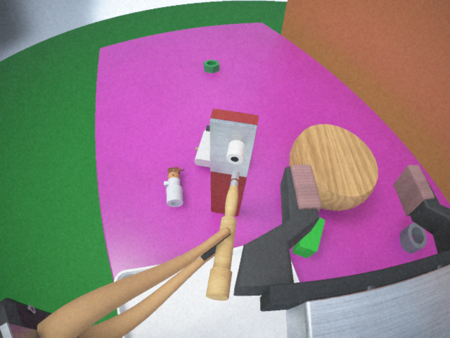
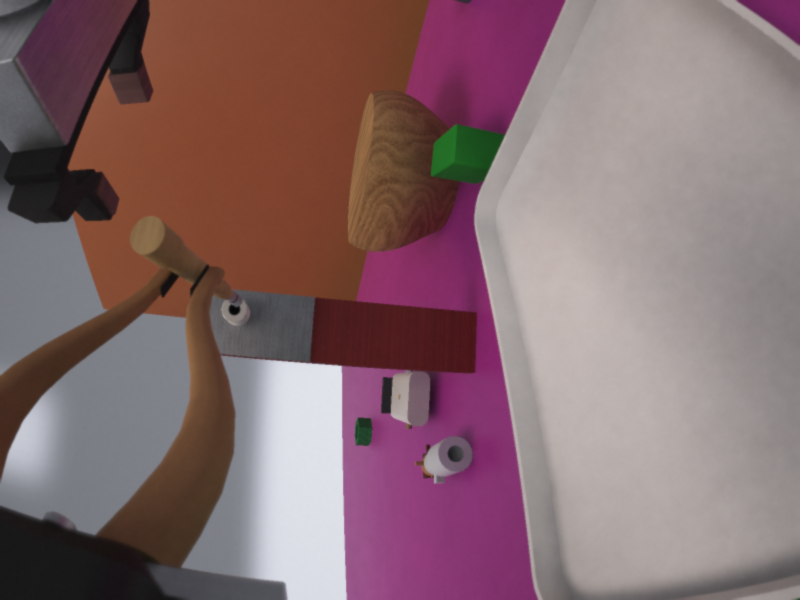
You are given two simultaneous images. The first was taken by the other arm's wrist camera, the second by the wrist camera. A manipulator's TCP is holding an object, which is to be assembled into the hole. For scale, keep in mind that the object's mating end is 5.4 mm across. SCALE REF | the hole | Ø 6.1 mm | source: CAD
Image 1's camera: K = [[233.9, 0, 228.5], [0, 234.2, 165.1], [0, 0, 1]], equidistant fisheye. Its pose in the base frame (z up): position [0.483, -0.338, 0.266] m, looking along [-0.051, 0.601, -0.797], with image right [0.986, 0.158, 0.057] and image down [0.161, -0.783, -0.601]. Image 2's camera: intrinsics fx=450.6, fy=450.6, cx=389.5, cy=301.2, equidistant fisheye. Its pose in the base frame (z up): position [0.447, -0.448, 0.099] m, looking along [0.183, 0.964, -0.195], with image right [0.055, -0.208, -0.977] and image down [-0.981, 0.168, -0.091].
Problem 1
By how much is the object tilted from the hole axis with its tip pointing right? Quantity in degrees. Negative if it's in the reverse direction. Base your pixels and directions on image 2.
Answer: 10
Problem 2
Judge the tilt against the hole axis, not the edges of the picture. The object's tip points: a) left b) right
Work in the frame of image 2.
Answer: b
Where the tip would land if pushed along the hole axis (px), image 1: (237, 161)
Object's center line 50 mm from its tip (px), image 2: (197, 272)
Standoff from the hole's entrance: 10 mm
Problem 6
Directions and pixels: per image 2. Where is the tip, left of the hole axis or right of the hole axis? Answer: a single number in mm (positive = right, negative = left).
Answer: 3
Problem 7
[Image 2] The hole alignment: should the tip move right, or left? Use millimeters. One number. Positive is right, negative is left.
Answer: -3
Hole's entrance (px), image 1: (234, 159)
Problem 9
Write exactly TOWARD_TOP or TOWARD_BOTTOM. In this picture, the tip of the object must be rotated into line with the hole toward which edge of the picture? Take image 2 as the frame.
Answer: TOWARD_TOP
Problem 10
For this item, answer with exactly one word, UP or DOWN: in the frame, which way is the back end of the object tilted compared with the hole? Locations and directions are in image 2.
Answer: UP
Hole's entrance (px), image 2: (234, 309)
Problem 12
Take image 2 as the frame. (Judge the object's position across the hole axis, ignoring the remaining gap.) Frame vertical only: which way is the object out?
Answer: Toward the top
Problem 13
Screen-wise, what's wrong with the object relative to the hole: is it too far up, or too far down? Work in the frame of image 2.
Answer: It's too far up on the screen.
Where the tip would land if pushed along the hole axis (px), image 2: (240, 304)
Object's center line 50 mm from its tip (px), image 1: (227, 231)
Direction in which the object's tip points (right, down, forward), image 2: [-0.03, 0.21, 0.98]
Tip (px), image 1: (235, 172)
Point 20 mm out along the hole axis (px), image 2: (228, 302)
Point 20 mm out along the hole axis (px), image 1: (230, 181)
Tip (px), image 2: (237, 301)
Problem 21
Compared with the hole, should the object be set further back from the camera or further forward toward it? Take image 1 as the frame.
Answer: Further forward
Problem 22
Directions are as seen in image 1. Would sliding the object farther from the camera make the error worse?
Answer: Yes
